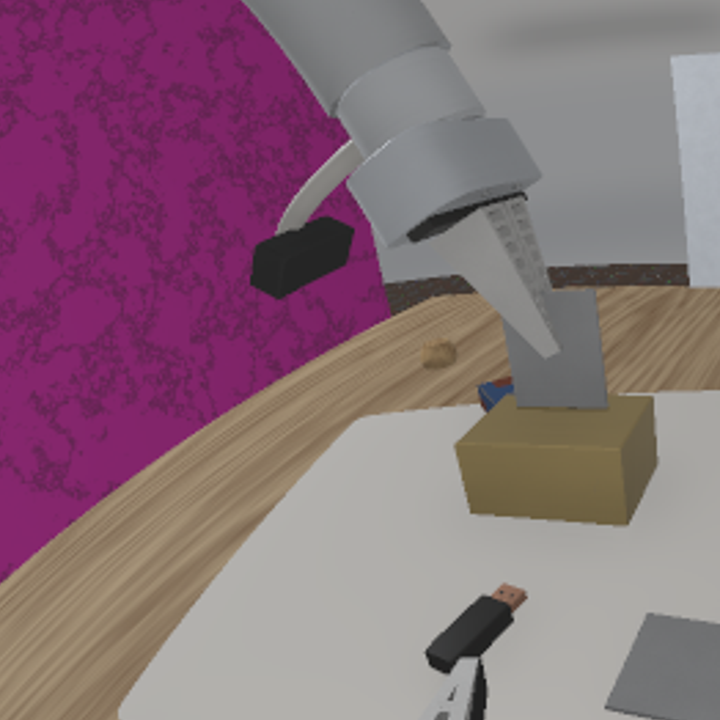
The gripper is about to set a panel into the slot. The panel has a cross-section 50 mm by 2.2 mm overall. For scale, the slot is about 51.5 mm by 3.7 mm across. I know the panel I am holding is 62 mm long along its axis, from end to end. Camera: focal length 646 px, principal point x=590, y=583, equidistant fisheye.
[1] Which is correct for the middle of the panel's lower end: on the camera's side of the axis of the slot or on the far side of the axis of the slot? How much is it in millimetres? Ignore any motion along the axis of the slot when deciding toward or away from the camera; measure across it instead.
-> Hard to tell from this view: somewhere between 9.0 mm to the camera's side and 7.0 mm to the far side. A closer look or another angle would help.
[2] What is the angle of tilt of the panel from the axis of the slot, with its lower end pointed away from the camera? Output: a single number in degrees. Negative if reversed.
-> 0
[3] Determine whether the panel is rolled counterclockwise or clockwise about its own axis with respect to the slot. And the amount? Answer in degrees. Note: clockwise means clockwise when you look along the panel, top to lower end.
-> 0°
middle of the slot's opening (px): x=561, y=408
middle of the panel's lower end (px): x=561, y=406
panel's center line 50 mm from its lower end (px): x=548, y=314
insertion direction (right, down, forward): [0.11, 0.78, 0.61]
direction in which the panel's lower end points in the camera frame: [0.11, 0.78, 0.62]
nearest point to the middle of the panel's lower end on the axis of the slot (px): x=561, y=406
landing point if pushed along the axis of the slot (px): x=562, y=409
